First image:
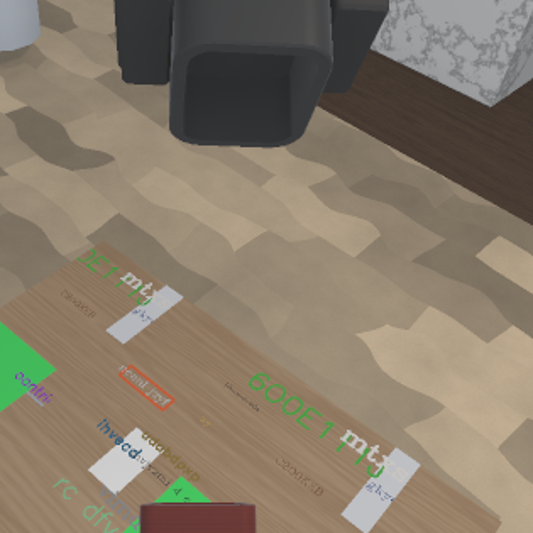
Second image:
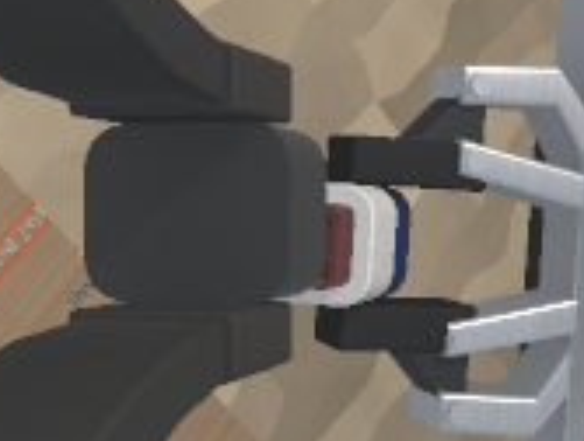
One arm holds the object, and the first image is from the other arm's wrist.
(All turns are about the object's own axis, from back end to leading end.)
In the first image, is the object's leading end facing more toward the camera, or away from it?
Toward
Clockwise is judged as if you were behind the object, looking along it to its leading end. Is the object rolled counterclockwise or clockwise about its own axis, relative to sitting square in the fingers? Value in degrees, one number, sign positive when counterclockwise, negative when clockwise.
0
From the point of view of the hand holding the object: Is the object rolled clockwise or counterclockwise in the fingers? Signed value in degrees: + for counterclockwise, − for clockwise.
0
